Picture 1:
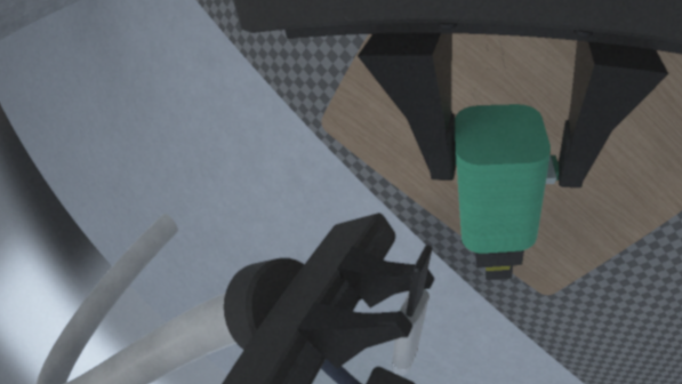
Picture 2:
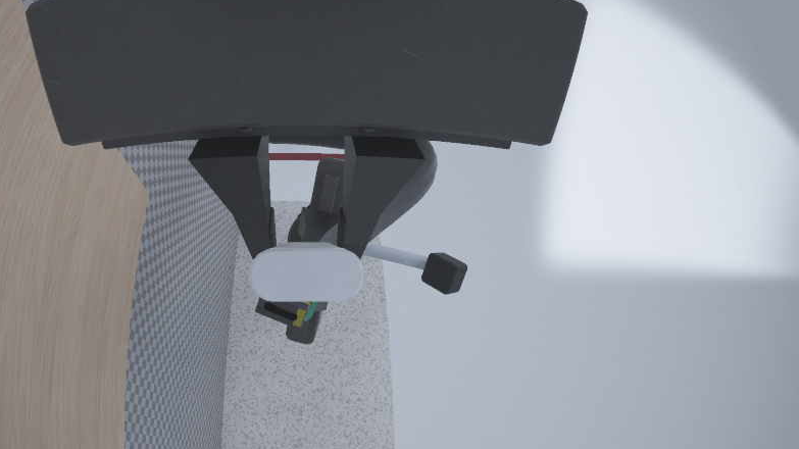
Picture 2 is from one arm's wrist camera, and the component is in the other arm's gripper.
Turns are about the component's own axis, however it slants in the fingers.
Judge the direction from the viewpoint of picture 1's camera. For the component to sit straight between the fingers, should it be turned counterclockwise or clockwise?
clockwise
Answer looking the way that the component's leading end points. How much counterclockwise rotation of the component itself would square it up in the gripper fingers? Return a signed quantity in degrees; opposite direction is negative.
-8
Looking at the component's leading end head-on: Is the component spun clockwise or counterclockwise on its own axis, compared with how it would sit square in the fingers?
clockwise
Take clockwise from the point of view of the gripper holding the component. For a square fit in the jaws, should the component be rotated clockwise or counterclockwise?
clockwise
